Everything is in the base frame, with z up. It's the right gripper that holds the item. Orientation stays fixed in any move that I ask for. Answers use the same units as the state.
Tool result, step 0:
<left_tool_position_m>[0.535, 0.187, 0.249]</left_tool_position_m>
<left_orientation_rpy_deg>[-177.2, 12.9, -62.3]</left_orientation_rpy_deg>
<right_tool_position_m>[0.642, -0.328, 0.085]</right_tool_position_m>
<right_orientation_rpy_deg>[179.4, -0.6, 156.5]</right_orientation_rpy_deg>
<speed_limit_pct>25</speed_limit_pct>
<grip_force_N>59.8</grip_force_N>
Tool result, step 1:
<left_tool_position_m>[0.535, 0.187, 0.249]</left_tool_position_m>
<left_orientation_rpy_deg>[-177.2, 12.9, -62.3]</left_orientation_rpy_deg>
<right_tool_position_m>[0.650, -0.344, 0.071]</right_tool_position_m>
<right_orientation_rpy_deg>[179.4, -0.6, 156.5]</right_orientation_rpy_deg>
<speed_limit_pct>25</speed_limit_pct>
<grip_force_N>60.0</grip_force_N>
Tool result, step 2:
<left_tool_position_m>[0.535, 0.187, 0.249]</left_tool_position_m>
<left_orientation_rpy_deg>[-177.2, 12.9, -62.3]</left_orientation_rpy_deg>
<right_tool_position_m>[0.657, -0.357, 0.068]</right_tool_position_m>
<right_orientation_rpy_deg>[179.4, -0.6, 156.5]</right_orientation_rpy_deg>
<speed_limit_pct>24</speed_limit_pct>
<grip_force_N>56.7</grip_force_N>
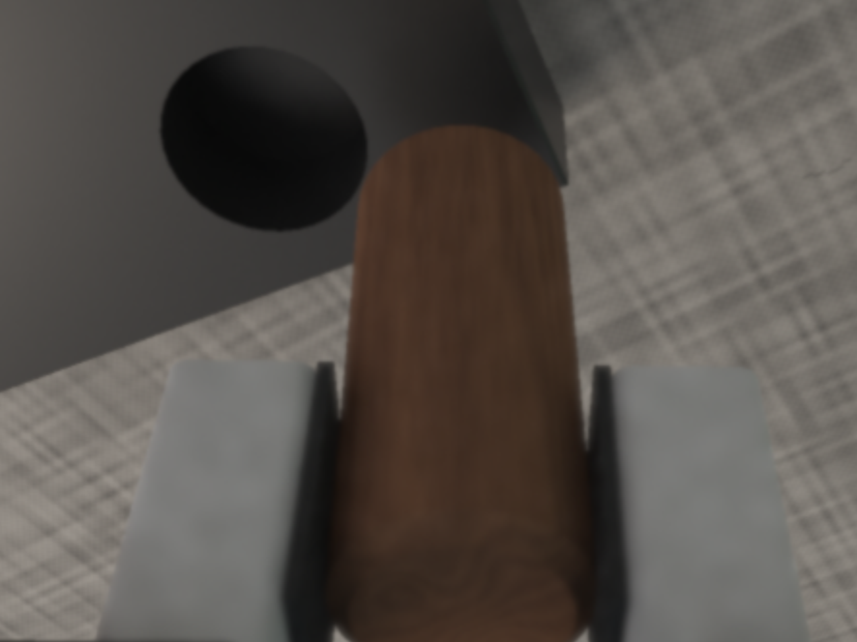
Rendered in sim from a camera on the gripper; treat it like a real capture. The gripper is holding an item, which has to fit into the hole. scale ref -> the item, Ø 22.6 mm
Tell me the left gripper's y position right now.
0.187
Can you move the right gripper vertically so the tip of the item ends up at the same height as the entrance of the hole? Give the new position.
[0.657, -0.357, 0.055]
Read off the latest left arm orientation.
[-177.2, 12.9, -62.3]
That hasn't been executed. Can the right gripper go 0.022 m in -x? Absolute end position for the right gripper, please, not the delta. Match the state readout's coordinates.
[0.635, -0.357, 0.068]
